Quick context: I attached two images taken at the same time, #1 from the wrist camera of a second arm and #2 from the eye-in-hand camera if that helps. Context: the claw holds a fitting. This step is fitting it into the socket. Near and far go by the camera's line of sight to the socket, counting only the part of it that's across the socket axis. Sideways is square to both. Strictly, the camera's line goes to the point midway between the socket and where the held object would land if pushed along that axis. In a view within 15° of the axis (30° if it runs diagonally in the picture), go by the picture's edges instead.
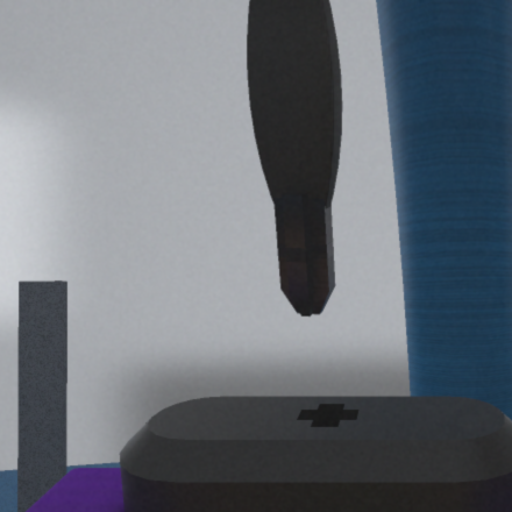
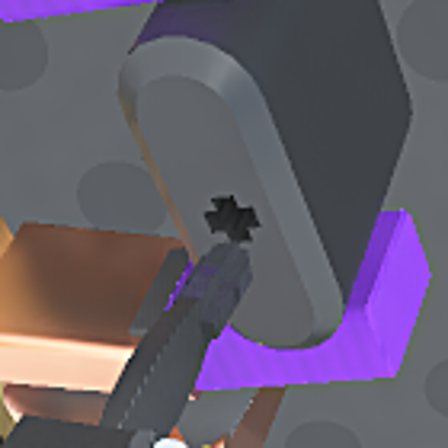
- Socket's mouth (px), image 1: x=328, y=414
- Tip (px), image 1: x=309, y=312
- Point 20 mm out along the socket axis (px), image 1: x=322, y=196
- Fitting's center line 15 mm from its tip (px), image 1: x=299, y=153
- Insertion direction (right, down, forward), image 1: [0.00, 0.98, 0.17]
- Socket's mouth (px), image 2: x=232, y=219
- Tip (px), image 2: x=236, y=251
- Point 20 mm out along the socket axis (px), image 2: x=176, y=347
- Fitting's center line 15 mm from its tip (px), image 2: x=177, y=350
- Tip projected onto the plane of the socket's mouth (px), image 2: x=259, y=197
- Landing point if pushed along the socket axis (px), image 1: x=312, y=399
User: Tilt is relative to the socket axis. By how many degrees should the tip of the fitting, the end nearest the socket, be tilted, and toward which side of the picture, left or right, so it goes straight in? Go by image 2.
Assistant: 5° to the left
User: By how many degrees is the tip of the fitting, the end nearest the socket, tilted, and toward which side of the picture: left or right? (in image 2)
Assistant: 5° to the right
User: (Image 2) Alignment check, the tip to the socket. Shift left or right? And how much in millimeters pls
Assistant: 1.6 mm left
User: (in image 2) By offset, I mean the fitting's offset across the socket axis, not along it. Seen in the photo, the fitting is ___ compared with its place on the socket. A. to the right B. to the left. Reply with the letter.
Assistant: A
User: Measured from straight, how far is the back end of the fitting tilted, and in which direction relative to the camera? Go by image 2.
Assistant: 3°, away from the camera
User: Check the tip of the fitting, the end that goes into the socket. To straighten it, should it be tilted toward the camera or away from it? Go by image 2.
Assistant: Away from it
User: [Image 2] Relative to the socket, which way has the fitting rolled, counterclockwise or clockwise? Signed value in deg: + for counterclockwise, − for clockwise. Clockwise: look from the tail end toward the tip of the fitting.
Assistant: -11
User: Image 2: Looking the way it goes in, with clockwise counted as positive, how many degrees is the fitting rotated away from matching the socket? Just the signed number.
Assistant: +11
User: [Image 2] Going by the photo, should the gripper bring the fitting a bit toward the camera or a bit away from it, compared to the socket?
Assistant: A bit away from the camera, 4.1 mm.
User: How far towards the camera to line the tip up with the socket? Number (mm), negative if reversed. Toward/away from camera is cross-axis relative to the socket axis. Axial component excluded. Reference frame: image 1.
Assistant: 4.1
